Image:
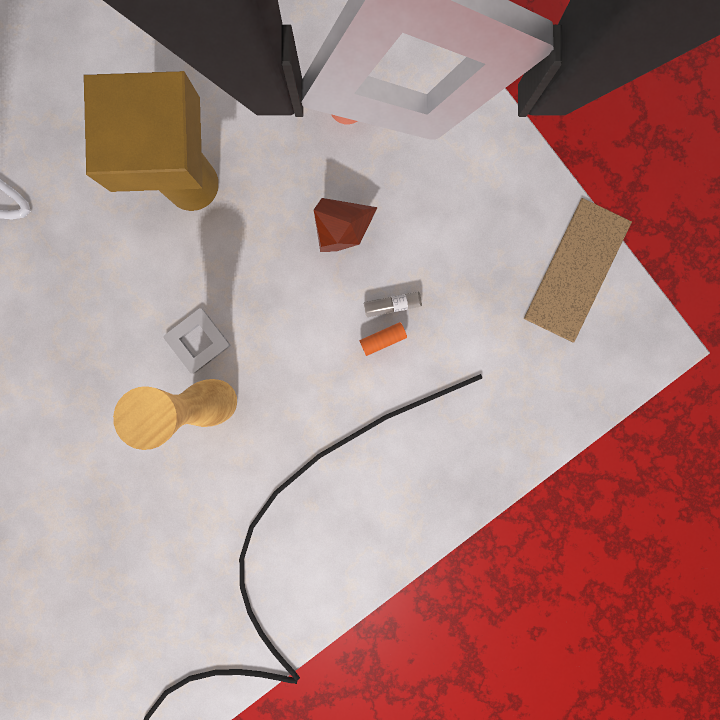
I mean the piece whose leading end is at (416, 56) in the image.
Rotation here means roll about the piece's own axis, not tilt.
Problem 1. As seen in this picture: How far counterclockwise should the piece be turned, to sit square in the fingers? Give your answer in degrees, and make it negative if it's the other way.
27
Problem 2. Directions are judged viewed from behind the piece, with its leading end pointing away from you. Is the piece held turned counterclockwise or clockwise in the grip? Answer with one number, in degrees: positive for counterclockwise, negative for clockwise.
-27
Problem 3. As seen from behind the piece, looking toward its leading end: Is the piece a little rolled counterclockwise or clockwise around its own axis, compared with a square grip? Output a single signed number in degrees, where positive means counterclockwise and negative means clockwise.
-27
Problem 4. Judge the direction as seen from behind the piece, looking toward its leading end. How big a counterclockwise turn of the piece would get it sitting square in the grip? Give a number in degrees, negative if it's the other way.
27
